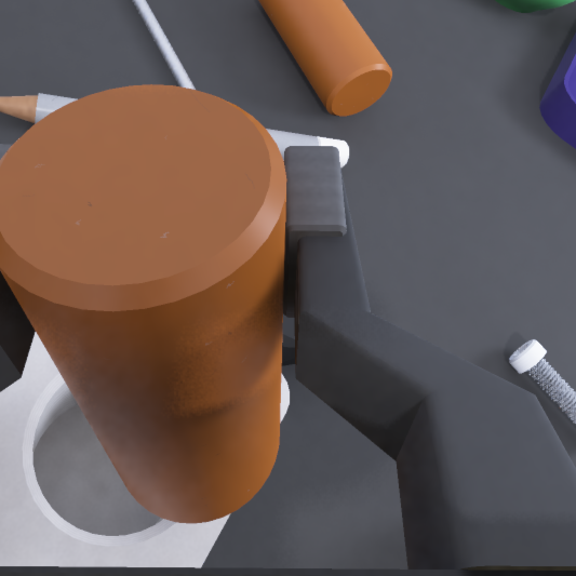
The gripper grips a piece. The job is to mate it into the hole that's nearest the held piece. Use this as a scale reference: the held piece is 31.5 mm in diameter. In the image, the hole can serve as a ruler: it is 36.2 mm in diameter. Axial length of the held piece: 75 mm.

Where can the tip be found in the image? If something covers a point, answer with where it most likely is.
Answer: (199, 436)
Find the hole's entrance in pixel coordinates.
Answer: (123, 438)
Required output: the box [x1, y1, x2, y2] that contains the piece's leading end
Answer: [125, 368, 270, 515]
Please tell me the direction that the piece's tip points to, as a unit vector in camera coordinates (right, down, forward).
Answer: [0.00, 0.67, 0.74]
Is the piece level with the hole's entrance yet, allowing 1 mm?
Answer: no
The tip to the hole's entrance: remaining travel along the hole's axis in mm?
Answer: 17.8 mm
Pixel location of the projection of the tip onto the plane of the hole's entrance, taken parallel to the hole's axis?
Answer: (178, 457)
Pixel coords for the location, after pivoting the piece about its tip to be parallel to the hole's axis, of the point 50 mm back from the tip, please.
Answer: (291, 336)
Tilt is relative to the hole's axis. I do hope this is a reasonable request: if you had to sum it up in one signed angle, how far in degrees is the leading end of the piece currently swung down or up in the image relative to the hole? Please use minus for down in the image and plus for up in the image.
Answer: -5°
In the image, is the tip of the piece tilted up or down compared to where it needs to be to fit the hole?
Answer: down
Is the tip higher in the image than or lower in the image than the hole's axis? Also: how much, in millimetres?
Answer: lower, 3.0 mm
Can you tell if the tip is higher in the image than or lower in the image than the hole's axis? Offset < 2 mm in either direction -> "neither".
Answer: lower
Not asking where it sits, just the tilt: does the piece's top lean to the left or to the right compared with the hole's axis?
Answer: left
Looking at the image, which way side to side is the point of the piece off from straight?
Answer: Right
